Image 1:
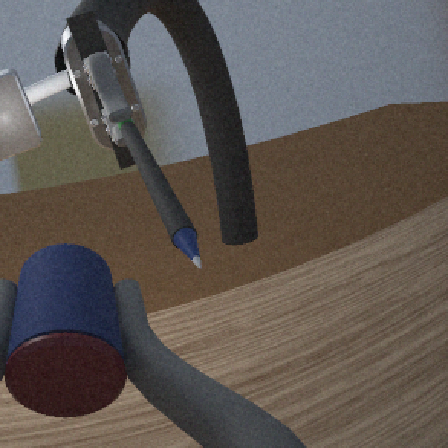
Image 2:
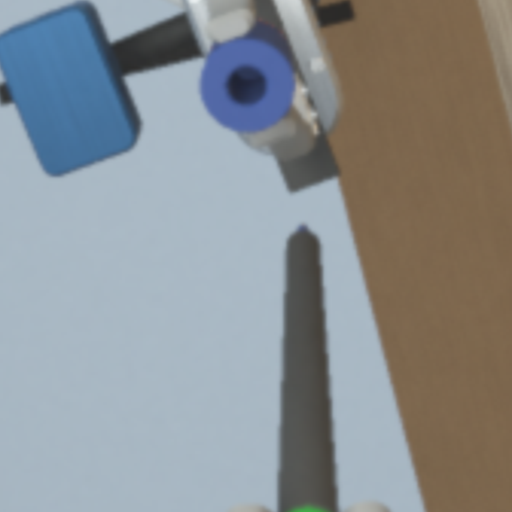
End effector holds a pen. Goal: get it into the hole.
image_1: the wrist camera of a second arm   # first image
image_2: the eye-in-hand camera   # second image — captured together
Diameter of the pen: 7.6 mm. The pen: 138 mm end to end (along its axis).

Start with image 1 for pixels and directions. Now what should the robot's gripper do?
Move the pen 32.8 mm to the left and 8.5 mm nearer to the camera. Then push it straight in.
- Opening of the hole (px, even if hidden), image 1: [65, 281]
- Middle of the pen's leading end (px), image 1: [200, 267]
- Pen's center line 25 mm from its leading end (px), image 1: [178, 224]
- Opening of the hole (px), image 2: [247, 86]
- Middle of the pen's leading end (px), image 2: [302, 223]
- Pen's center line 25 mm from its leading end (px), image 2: [303, 259]
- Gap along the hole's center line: 4.6 mm
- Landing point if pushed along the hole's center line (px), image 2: [302, 217]
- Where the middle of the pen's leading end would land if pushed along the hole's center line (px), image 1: [204, 277]
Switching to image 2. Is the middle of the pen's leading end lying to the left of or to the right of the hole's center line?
Right
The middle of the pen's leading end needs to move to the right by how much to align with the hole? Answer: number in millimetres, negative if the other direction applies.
-12.4
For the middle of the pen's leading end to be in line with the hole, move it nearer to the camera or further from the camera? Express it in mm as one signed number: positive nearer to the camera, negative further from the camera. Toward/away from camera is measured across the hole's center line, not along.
+31.5
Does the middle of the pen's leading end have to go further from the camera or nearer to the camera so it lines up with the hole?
Nearer
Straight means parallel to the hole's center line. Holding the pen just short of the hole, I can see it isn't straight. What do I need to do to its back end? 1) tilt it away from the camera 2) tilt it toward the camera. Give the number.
1
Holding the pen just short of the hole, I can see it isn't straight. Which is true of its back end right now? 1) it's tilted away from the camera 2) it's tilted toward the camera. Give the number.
2
